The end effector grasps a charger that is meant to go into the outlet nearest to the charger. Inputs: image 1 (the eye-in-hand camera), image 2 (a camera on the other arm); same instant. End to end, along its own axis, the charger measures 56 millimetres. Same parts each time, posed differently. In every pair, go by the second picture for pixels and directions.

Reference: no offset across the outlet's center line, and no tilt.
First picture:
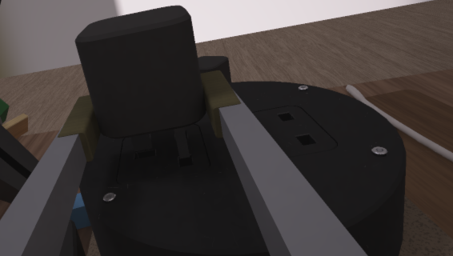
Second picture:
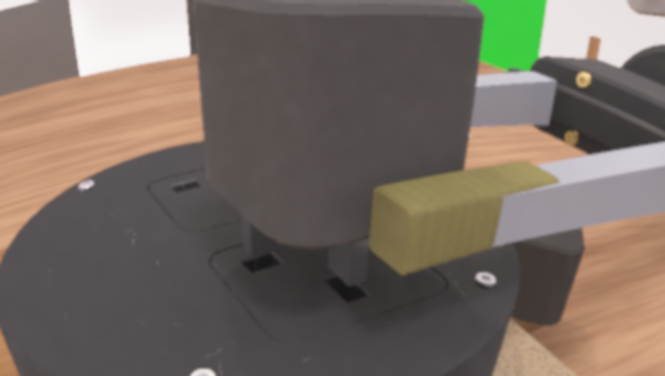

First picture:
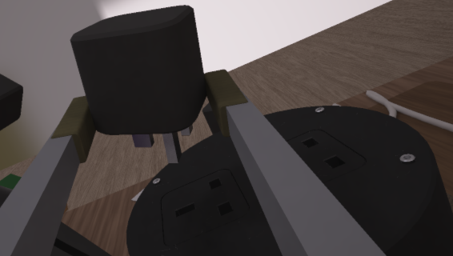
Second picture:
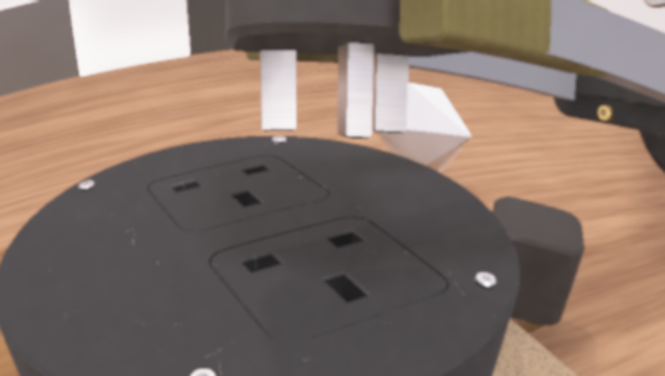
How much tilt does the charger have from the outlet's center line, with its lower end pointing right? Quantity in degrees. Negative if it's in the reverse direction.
1
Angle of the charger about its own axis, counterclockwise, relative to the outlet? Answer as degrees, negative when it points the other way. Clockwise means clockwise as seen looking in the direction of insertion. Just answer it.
-22
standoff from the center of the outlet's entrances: 32.3 mm

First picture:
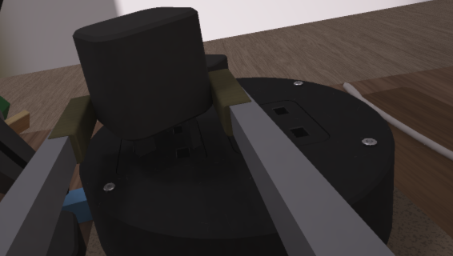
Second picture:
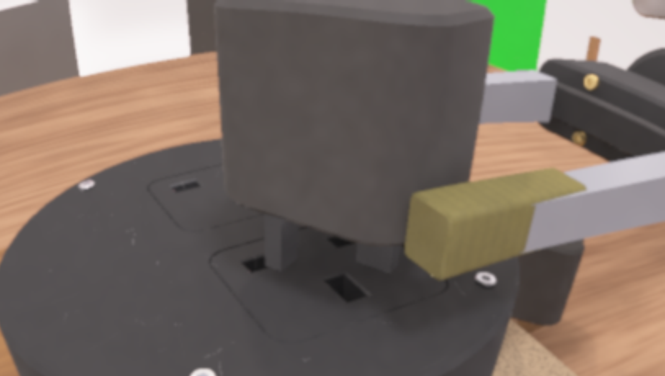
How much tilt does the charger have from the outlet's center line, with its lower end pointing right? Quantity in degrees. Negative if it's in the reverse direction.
-1
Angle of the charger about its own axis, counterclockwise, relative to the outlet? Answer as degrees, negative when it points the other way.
28
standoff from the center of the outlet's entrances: 1.9 mm
